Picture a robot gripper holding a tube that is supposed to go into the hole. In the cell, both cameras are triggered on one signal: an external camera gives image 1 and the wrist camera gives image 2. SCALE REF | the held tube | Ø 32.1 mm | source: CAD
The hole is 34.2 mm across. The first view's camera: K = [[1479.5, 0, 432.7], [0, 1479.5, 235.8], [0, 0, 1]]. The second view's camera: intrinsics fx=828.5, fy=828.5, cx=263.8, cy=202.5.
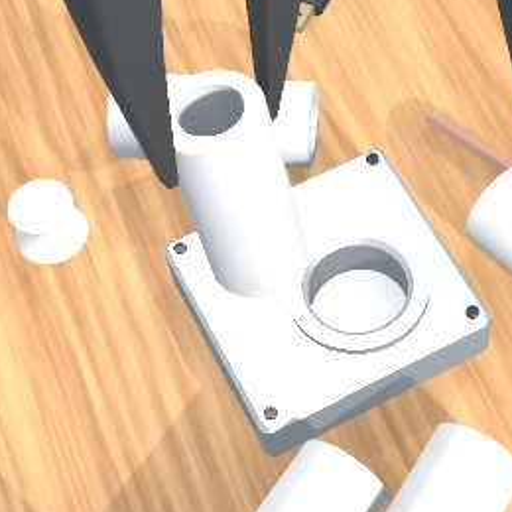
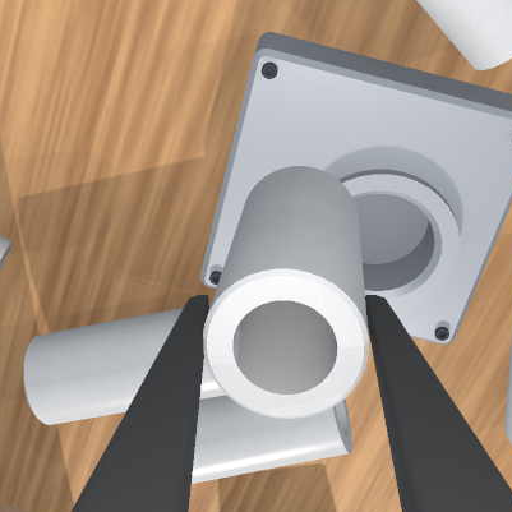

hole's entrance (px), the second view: (379, 246)
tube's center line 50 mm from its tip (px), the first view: (227, 161)
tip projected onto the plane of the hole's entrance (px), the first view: (266, 291)
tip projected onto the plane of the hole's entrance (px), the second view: (302, 187)
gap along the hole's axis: 23.3 mm
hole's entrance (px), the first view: (357, 285)
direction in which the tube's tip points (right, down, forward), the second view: [0.08, -0.31, 0.95]
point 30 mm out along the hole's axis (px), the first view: (353, 240)
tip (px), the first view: (259, 256)
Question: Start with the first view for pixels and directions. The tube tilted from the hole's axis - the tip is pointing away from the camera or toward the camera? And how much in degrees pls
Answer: toward, 5.8°
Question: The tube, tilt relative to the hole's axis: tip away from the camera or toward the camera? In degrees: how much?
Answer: toward, 5.8°
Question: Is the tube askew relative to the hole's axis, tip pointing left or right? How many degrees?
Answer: right, 4.4°
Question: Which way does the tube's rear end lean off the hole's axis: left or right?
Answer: left
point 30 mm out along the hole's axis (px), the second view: (385, 298)
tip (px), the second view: (299, 222)
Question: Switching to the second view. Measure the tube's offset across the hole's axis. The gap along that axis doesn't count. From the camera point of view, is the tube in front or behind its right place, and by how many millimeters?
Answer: In front, 20.9 mm
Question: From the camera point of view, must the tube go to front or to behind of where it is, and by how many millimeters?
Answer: To behind, 20.9 mm
